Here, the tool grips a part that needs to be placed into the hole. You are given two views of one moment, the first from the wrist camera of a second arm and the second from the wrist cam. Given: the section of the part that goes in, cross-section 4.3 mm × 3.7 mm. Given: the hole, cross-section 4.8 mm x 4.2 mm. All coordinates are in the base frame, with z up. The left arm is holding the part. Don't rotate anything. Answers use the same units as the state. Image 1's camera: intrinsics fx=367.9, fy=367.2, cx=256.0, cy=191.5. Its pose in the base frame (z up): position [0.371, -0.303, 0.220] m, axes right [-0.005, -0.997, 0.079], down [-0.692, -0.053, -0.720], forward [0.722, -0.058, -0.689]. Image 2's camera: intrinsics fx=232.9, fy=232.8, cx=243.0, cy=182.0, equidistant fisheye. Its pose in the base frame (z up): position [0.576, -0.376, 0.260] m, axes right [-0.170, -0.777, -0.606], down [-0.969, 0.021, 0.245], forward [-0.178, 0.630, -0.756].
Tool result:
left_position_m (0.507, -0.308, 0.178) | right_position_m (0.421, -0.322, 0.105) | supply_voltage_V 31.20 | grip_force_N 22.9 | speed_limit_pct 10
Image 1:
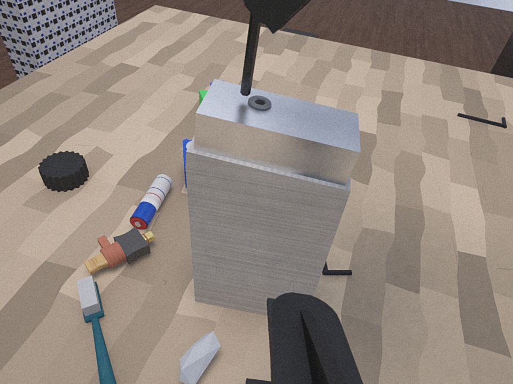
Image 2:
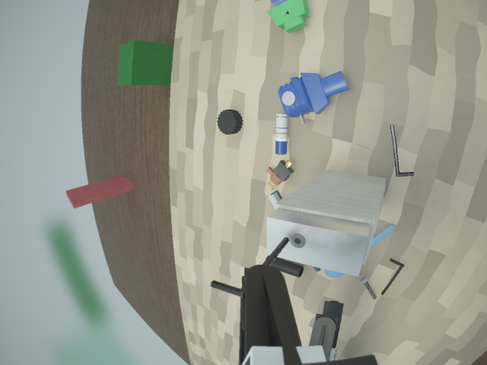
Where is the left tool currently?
(0.507, -0.308, 0.178)
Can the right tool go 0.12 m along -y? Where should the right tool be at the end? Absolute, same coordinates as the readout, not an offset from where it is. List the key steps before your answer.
Now at (0.421, -0.322, 0.105)
Move by (0.000, -0.120, 0.000)
x: 0.421 + 0.000 = 0.421
y: -0.322 - 0.120 = -0.442
z: 0.105 + 0.000 = 0.105
Answer: (0.421, -0.442, 0.105)
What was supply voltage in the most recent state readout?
31.20 V
